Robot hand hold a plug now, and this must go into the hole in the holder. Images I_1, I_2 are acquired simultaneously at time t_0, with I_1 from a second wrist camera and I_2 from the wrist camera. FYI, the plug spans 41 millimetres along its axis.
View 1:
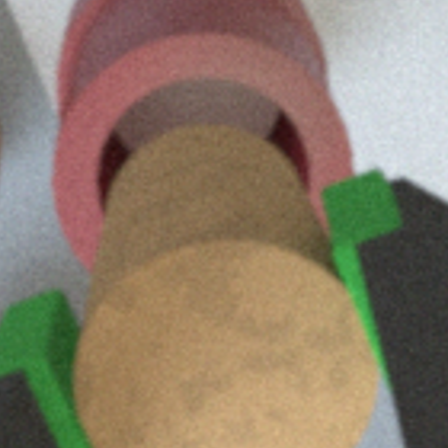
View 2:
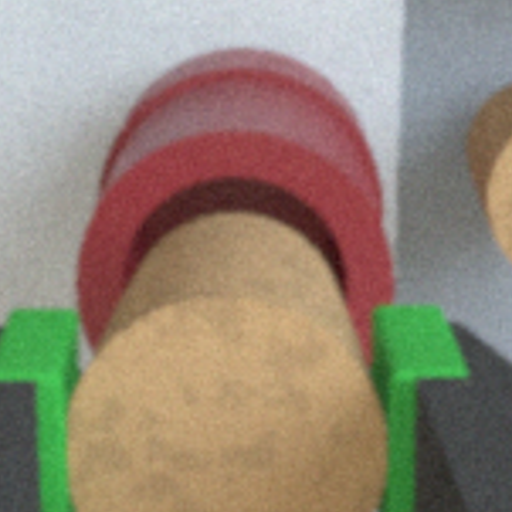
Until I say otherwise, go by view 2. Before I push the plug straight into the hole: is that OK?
Yes. It's lined up and straight, so slide it straight in.
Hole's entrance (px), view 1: (203, 180)
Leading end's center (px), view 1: (207, 219)
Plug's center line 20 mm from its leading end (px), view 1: (215, 288)
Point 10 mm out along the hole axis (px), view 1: (207, 207)
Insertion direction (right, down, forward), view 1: [-0.04, -0.25, 0.97]
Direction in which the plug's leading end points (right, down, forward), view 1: [-0.05, -0.26, 0.97]
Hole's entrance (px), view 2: (234, 287)
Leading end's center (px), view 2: (234, 317)
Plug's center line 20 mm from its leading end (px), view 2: (230, 374)
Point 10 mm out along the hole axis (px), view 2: (232, 310)
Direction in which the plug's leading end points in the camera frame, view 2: [0.04, -0.16, 0.99]
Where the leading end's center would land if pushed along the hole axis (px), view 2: (236, 285)
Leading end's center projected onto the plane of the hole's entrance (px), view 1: (202, 182)
